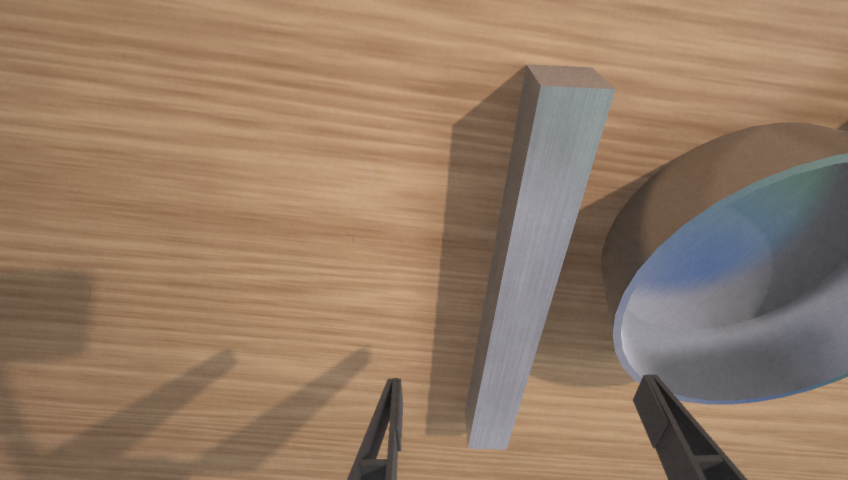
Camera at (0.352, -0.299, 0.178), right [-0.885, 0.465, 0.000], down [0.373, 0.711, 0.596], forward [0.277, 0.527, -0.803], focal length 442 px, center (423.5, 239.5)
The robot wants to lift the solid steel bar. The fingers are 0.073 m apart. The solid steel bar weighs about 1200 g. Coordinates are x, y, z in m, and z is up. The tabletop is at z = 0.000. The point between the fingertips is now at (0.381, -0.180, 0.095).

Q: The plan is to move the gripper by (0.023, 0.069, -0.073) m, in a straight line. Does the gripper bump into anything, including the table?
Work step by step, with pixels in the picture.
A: Path of the gripper's tip: (519, 389) to (500, 351)
Height above the table: 0.095 m to 0.021 m
Nothing is in the way.
Answer: No.
